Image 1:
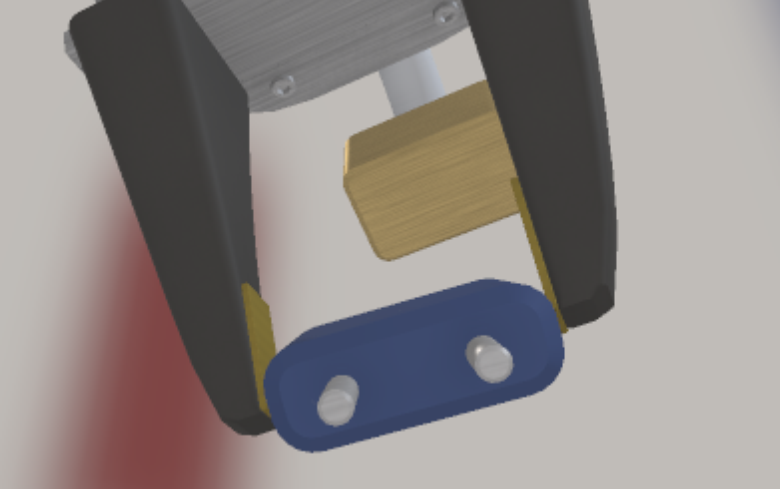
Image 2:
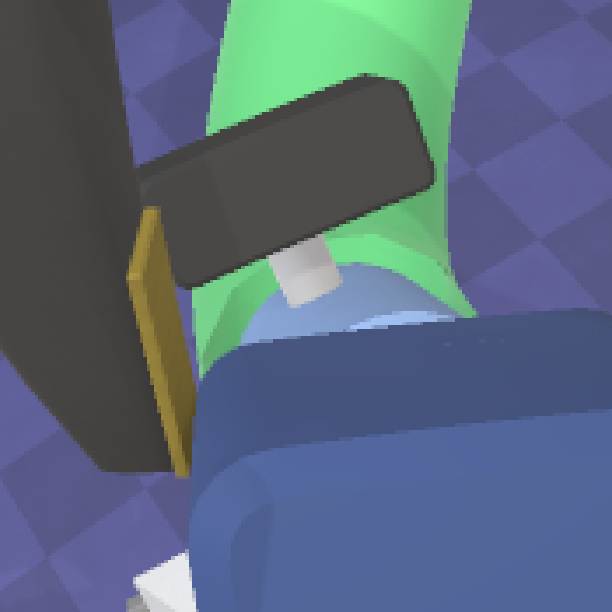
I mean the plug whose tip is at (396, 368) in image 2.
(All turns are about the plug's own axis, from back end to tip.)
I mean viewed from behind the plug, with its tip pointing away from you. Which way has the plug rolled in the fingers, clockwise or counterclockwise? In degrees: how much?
counterclockwise, 4°
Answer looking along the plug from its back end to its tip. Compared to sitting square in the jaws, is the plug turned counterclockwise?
yes
